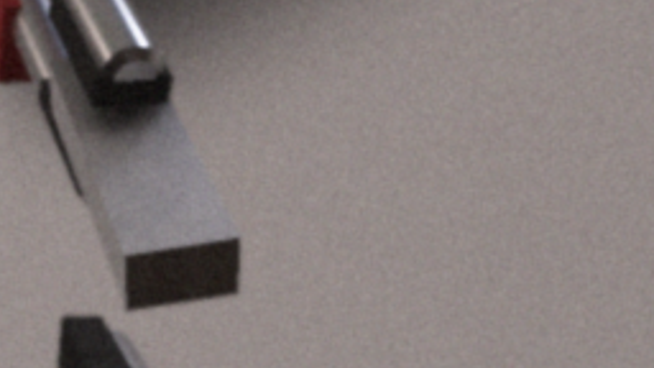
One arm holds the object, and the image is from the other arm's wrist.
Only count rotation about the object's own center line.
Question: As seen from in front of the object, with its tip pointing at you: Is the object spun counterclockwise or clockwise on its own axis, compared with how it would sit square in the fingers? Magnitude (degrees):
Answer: 10° counterclockwise

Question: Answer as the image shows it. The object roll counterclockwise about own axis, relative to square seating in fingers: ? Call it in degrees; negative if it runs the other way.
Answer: 10
